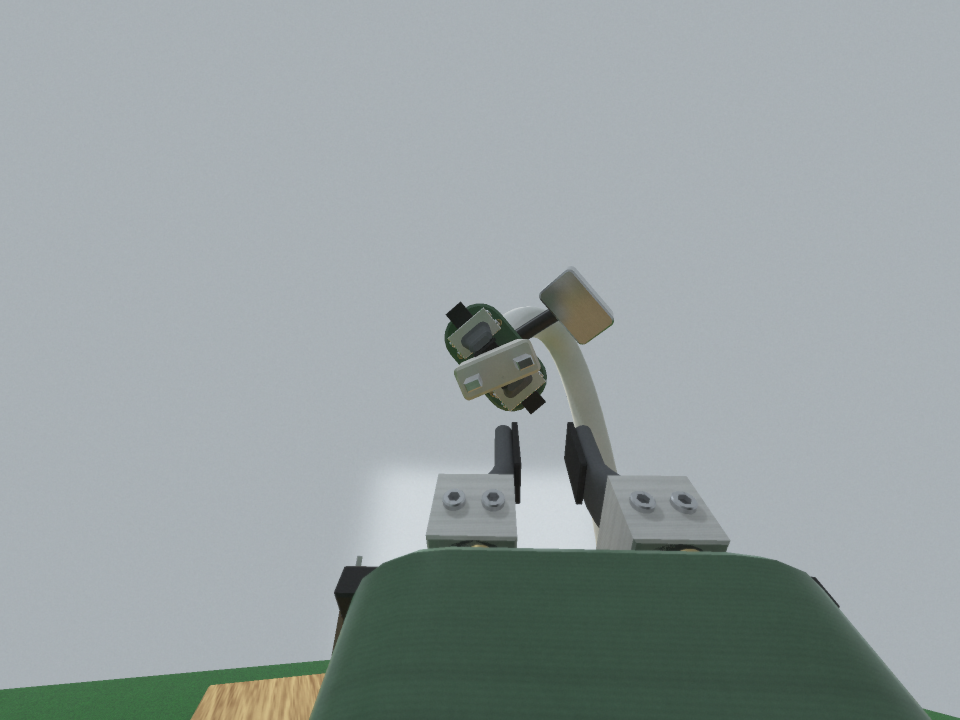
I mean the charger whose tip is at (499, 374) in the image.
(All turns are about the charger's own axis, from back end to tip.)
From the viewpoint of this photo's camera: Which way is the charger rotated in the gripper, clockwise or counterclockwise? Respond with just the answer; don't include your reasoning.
clockwise
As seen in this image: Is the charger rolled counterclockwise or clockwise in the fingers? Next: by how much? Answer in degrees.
clockwise, 18°
